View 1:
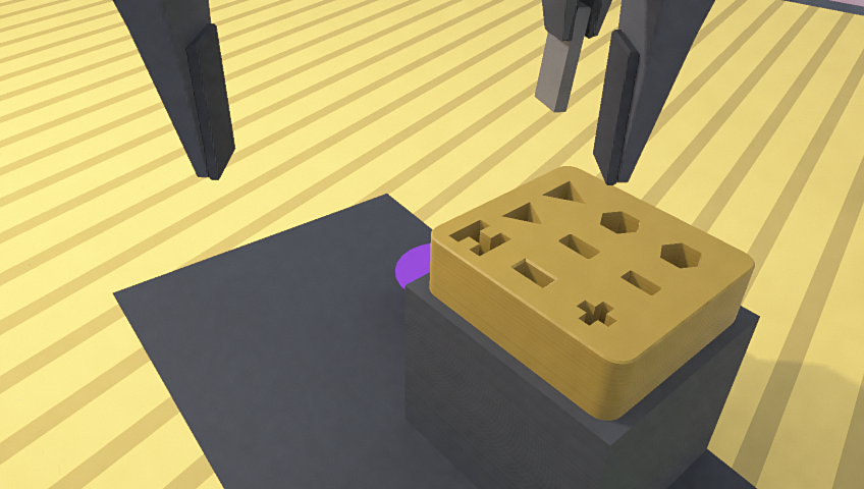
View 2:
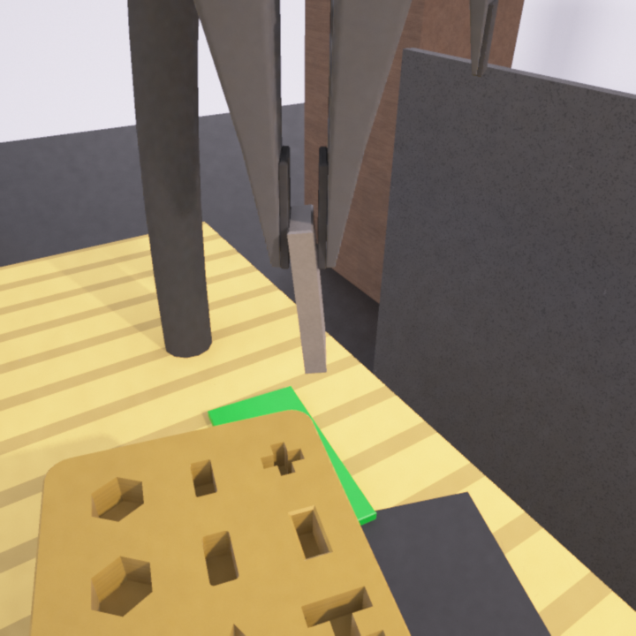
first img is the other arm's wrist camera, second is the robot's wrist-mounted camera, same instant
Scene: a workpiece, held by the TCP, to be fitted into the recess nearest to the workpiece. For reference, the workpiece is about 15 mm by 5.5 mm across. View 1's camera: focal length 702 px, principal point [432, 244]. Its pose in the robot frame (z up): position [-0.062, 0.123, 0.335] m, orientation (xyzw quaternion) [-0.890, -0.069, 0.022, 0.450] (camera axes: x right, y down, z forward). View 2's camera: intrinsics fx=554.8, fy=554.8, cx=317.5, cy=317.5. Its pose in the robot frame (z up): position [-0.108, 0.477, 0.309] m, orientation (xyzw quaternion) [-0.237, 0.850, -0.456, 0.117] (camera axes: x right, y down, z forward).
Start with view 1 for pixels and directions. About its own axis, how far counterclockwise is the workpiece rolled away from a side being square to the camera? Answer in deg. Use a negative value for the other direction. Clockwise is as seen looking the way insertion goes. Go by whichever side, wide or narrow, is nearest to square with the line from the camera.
+36
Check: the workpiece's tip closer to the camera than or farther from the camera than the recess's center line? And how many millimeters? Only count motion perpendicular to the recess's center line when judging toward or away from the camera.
2.5 mm farther
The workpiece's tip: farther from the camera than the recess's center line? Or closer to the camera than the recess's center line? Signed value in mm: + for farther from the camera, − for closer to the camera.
+2.5
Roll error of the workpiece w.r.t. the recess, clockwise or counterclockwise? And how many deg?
19 deg clockwise
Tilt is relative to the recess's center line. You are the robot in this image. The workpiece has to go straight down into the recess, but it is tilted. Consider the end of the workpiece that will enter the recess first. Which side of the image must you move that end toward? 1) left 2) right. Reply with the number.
2
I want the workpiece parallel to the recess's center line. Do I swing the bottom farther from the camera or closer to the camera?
Farther
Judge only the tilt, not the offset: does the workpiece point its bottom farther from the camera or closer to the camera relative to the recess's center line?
Closer
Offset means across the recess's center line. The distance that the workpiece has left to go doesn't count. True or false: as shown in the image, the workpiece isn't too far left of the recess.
False
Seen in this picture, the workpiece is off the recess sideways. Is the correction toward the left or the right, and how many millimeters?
Toward the right, 3.0 mm
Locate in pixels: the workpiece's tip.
[549, 104]
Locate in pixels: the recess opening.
[534, 272]
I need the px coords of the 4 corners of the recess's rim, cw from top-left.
[513, 266], [525, 259], [555, 278], [543, 286]
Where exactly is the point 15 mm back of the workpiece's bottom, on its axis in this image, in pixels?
[558, 67]
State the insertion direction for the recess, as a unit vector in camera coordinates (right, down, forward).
[-0.02, 0.80, 0.59]
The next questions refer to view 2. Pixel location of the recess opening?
[309, 531]
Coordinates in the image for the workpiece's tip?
[316, 356]
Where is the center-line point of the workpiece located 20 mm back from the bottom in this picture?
[308, 291]
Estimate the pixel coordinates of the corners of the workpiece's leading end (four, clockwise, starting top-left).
[307, 341], [324, 339], [325, 372], [306, 373]
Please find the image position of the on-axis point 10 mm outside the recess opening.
[309, 513]
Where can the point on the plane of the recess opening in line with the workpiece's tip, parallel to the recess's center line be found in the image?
[312, 541]
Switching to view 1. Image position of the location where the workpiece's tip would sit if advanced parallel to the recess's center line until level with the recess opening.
[528, 268]
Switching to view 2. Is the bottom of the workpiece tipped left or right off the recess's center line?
Right
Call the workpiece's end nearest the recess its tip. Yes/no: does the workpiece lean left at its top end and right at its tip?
yes
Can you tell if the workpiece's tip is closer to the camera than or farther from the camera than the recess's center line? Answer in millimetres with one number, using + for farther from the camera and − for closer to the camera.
-3.7
